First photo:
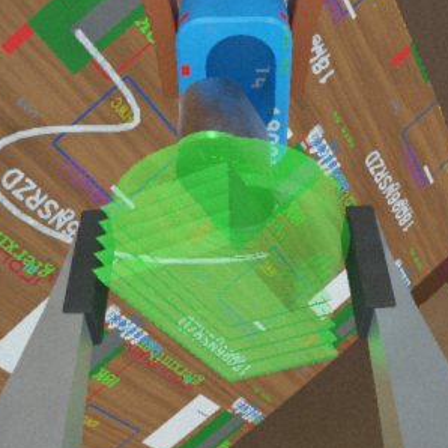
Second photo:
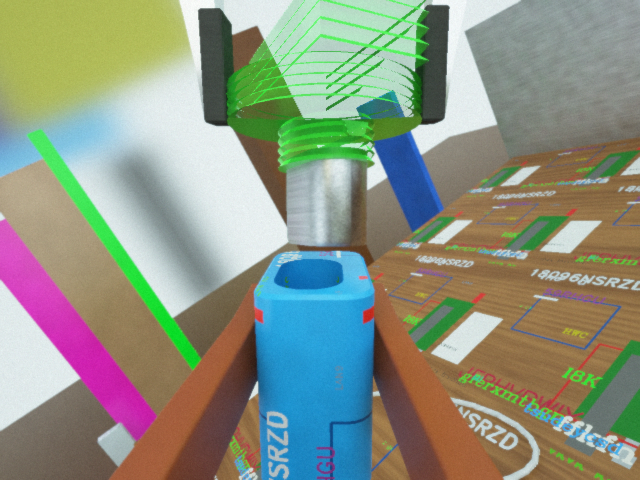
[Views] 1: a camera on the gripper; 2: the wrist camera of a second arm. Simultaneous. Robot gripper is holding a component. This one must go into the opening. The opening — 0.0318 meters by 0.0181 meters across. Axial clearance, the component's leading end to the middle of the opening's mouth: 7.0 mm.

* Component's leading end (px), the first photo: (225, 117)
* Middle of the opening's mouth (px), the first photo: (240, 88)
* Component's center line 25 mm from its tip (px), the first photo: (226, 193)
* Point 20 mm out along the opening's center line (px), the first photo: (243, 134)
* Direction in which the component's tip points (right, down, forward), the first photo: [-0.03, -0.78, 0.63]
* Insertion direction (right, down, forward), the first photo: [-0.03, -0.68, 0.73]
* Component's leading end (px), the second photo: (325, 243)
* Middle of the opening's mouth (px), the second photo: (310, 272)
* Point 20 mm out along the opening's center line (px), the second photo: (309, 199)
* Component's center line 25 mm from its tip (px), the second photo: (324, 154)
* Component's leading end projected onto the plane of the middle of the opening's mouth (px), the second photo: (325, 267)
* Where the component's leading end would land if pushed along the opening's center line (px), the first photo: (225, 102)
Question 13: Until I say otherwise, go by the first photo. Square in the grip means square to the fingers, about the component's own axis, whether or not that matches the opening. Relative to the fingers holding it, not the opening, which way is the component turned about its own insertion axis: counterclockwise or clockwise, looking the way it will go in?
Counterclockwise
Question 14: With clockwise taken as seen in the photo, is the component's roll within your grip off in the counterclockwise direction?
Yes
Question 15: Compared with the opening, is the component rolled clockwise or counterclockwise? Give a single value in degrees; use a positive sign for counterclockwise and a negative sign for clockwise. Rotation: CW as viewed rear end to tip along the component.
26.5
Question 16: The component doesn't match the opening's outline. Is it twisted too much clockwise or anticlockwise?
anticlockwise
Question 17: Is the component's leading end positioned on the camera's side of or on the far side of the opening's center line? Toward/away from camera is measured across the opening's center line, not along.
Far side
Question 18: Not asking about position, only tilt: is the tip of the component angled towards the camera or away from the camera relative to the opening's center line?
Towards
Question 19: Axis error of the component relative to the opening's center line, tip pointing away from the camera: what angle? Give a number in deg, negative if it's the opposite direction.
-8.3
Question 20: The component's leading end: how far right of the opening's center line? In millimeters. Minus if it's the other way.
-4.2
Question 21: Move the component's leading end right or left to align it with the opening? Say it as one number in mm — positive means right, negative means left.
4.2
